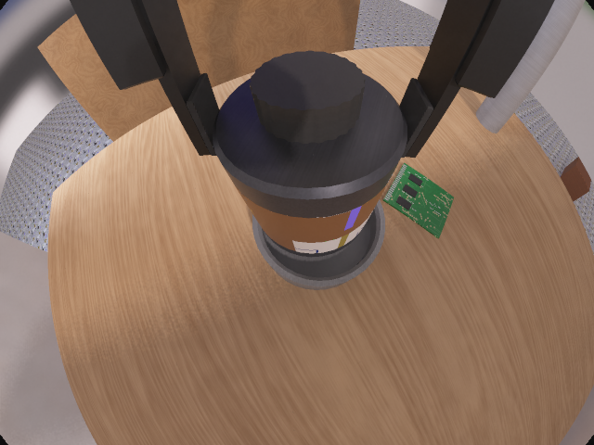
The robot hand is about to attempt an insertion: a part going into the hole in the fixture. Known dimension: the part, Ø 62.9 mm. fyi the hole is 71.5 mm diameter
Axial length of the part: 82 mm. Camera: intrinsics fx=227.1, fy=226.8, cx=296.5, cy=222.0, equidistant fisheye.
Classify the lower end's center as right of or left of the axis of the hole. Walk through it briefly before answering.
Lower end at (312, 203), hole at (319, 217)
Gap along the axis ≈ 9.6 mm
Pushed straight in, it lands at (311, 209)
Its miss has a component of 8.9 px left
Scale that way ≈ 1.66 px/mm
Offset = 8.9 / 1.66 = 5.4 mm
So: left
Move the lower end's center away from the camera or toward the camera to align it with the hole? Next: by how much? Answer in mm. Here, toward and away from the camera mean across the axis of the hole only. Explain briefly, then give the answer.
Lower end at (312, 203), hole at (319, 217)
Gap along the axis ≈ 9.6 mm
Pushed straight in, it lands at (311, 209)
Its miss has a component of 6.2 px away from the camera
Scale that way ≈ 1.53 px/mm
Offset = 6.2 / 1.53 = 4.1 mm
So: toward, 4.1 mm
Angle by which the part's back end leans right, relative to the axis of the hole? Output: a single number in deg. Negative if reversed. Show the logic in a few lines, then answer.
Lower end at (312, 203)
50 mm back along its center line: (310, 145)
If it were straight, that would be at (316, 145)
The difference has a component of 6.1 px left
At about 2.67 px/mm, that's 6.1 / 2.67 = 2.3 mm
Its back end leans asin(2.3 / 50) = 3° that way, so its lower end points right
So: -3
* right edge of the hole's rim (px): (377, 224)
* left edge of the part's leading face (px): (262, 198)
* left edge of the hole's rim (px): (261, 210)
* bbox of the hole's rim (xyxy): [260, 167, 377, 277]
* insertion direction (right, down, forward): [0.03, 0.35, 0.93]
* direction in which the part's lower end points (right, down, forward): [0.07, 0.35, 0.93]
